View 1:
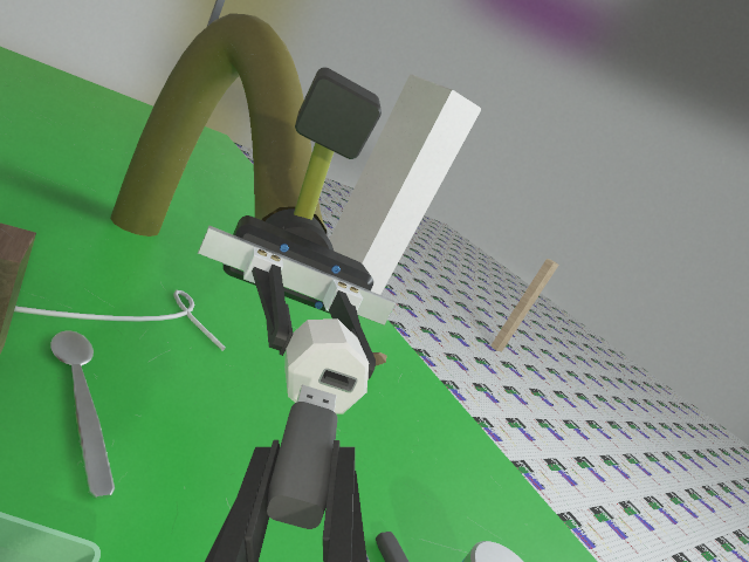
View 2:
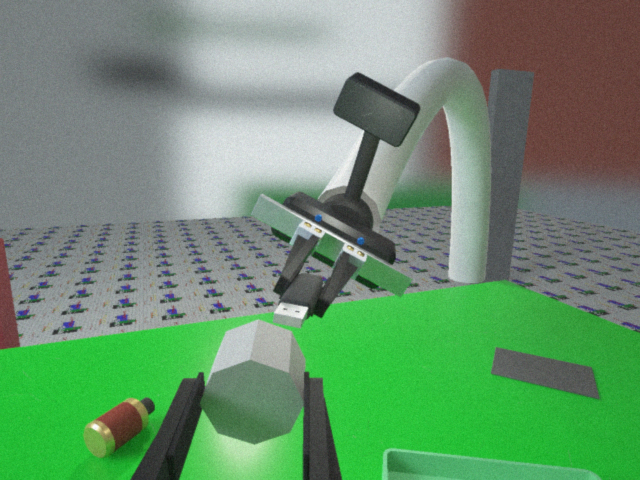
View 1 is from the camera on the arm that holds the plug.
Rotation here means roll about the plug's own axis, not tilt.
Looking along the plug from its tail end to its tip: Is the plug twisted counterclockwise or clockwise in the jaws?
Clockwise
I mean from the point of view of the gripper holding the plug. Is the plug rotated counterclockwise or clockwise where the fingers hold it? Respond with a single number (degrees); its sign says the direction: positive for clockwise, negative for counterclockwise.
19
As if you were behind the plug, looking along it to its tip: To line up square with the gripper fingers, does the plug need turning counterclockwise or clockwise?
Counterclockwise
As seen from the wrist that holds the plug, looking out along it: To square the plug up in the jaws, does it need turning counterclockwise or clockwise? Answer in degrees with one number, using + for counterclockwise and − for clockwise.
19
